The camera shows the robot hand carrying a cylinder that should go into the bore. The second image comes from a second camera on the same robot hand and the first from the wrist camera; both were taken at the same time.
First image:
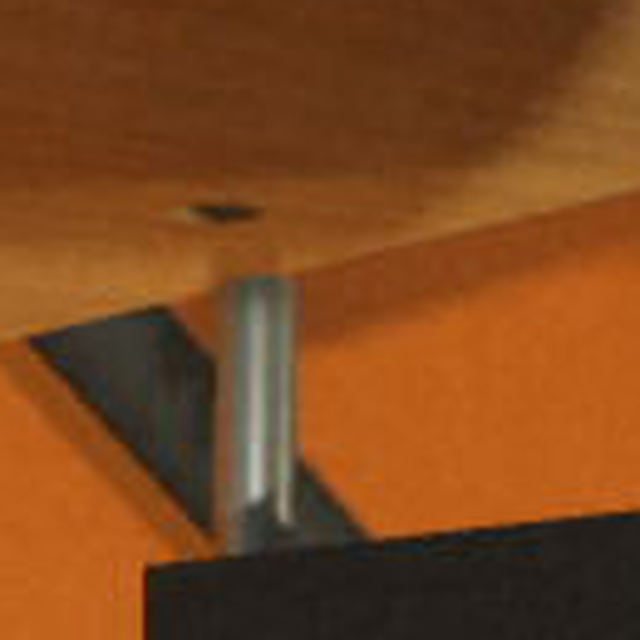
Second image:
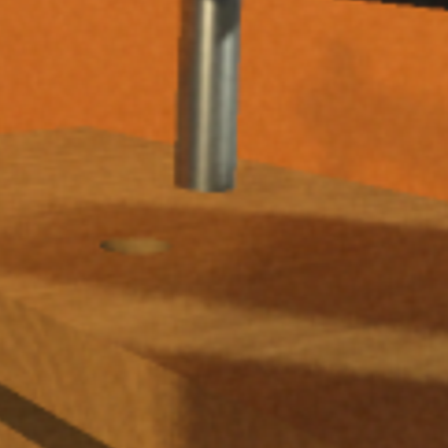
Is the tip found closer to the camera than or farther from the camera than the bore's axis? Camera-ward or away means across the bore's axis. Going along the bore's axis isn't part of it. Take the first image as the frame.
Closer

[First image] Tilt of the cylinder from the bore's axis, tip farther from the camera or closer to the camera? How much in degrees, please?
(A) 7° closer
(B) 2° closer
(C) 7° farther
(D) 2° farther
D

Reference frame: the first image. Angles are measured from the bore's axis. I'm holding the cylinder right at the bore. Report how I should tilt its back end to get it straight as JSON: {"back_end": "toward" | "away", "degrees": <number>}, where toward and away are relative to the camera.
{"back_end": "away", "degrees": 2}

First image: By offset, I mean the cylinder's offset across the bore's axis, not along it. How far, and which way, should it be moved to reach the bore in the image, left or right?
2.8 mm left

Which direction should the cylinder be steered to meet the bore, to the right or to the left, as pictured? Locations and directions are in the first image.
It should be steered to the left.
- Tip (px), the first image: [257, 285]
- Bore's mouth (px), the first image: [217, 213]
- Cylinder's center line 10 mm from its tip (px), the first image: [255, 434]
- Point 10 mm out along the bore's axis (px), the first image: [216, 354]
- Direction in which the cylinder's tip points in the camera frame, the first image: [0.02, -1.00, 0.04]
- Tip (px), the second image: [204, 186]
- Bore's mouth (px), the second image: [135, 245]
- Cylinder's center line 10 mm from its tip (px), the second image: [208, 72]
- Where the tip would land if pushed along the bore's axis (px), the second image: [204, 259]
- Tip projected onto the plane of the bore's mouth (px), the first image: [258, 189]
